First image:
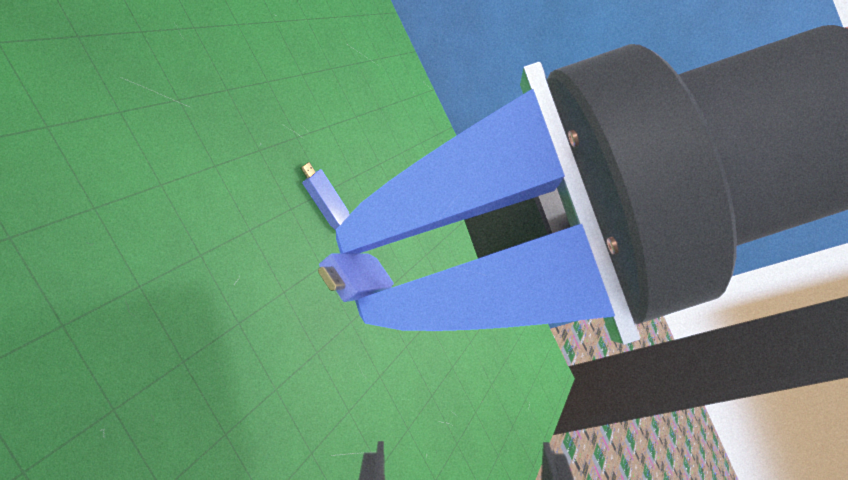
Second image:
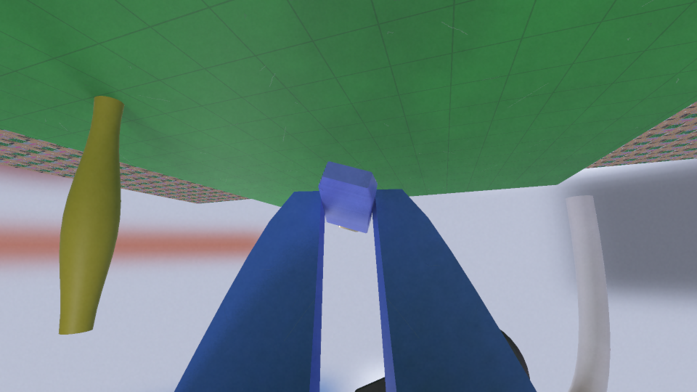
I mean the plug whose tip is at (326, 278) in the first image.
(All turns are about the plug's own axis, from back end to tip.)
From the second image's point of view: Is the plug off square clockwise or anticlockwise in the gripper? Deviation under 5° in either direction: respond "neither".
clockwise
